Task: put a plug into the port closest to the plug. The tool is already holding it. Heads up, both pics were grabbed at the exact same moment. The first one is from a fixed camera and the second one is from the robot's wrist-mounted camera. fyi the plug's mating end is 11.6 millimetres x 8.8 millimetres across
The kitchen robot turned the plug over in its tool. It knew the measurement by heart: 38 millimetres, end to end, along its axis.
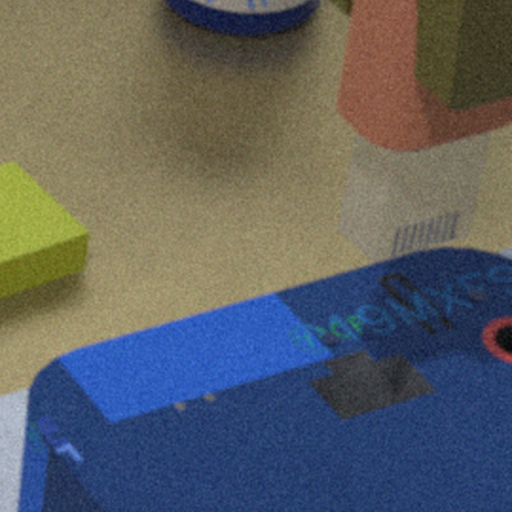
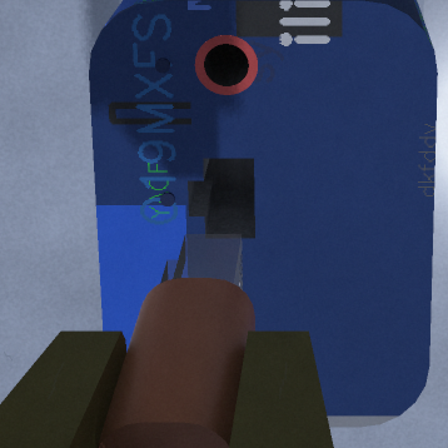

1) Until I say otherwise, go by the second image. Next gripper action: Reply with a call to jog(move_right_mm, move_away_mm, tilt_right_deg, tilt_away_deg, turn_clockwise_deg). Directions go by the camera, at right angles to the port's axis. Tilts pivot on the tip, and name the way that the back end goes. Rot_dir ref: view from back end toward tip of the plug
jog(-0.1, -0.1, 0, 0, 0)
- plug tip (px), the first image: [402, 234]
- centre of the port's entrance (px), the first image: [372, 386]
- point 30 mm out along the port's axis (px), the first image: [419, 156]
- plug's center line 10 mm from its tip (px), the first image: [419, 153]
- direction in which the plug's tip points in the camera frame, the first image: [0.00, 0.73, 0.68]
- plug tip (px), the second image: [214, 277]
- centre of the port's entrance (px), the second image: [229, 198]
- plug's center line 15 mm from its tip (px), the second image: [199, 353]
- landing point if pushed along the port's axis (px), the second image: [229, 199]
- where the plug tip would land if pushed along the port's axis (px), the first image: [371, 387]
